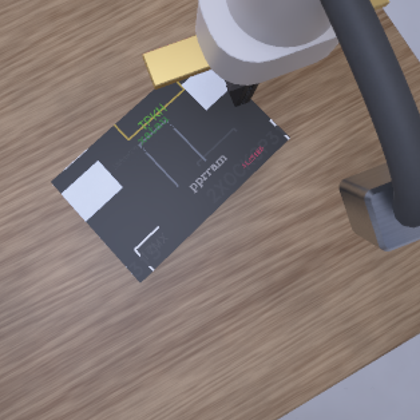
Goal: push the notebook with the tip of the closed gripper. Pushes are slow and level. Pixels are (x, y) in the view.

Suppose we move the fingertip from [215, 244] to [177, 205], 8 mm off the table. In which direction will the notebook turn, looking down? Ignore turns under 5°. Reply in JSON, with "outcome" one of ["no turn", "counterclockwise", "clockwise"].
{"outcome": "clockwise"}
